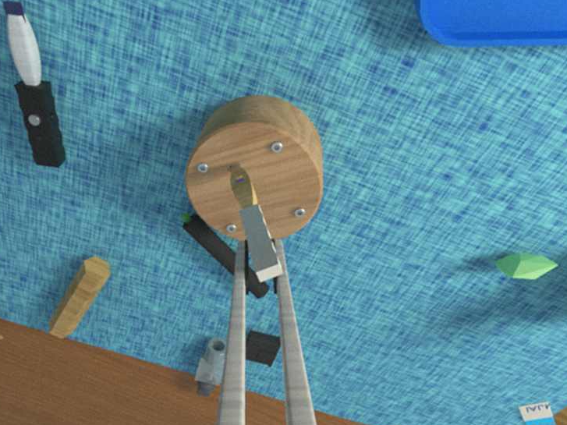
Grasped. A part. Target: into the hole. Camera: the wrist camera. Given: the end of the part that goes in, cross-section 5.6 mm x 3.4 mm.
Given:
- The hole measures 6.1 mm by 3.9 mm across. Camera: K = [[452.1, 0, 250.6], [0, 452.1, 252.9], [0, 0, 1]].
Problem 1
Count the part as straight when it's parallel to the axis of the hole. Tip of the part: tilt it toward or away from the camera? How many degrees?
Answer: Toward, 10°
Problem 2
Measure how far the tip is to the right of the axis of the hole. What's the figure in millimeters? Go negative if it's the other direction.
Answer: 0.9
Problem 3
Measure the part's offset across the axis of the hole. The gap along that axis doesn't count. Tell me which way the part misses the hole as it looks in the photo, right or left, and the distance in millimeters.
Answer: Right, 0.9 millimeters
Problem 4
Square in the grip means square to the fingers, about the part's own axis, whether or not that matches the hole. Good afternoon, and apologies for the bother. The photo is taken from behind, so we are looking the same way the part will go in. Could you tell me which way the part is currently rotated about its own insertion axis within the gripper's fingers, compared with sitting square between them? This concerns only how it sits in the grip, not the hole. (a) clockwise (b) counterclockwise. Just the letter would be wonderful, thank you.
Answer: b
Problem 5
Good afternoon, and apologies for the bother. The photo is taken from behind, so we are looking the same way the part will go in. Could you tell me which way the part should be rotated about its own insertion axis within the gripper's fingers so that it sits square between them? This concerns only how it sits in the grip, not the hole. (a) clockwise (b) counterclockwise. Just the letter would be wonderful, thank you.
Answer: a
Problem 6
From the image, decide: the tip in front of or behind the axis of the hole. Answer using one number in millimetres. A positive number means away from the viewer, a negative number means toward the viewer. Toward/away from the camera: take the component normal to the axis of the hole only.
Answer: -1.9
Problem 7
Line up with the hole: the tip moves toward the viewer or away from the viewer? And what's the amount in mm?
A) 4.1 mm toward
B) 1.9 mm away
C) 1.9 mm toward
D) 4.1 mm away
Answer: B
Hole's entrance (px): x=233, y=168
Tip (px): x=236, y=166
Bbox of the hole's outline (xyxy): [227, 165, 239, 172]
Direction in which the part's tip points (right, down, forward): [-0.15, -0.55, 0.82]
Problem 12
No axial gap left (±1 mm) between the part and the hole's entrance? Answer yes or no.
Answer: Yes
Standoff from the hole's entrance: 0.9 mm
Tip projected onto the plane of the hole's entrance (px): x=236, y=165
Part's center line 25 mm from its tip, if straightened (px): x=228, y=195
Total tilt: 16 deg
